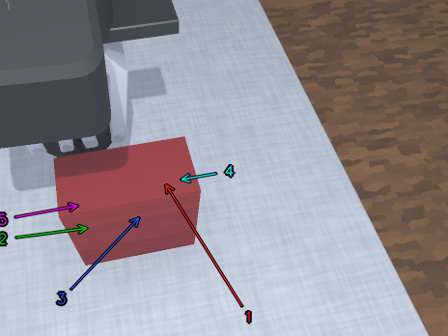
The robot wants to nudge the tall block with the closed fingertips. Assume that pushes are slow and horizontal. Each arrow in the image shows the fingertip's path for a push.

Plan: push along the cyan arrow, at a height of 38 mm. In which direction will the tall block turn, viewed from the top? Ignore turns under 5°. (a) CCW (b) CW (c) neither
c
